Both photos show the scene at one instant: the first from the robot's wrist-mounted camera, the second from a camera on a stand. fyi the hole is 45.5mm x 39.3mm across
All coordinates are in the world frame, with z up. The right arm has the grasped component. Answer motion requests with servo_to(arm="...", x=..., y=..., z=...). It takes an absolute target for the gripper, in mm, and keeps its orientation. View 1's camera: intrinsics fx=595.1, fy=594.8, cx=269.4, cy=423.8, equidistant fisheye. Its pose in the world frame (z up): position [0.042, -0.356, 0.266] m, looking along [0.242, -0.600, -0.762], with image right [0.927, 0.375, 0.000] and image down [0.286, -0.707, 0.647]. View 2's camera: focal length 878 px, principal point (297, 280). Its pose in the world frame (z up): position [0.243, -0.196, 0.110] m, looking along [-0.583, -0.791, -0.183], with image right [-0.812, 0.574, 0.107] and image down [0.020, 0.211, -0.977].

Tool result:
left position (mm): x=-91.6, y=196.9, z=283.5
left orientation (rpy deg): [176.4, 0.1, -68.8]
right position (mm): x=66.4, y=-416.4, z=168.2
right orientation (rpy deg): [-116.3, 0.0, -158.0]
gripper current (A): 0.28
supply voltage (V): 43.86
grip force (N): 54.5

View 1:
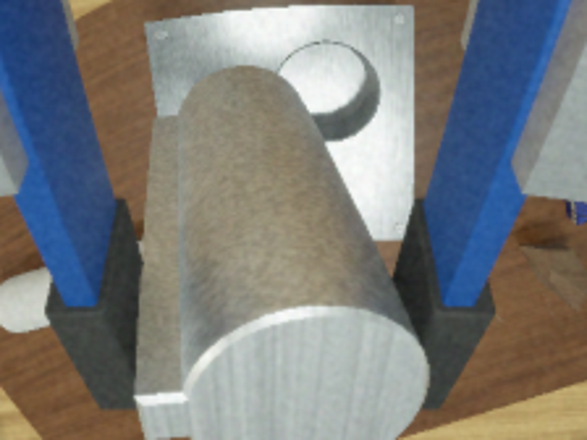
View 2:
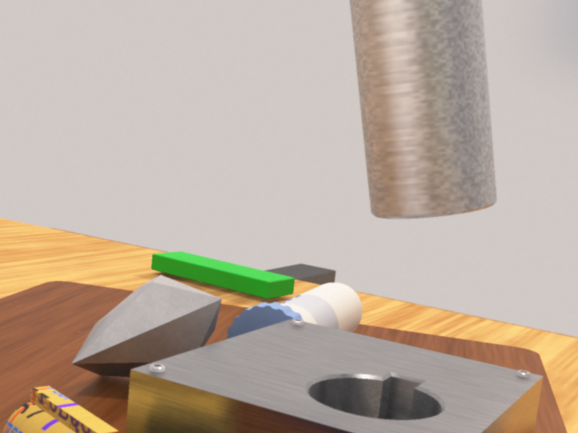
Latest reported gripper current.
0.28 A
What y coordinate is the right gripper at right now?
-416.4 mm
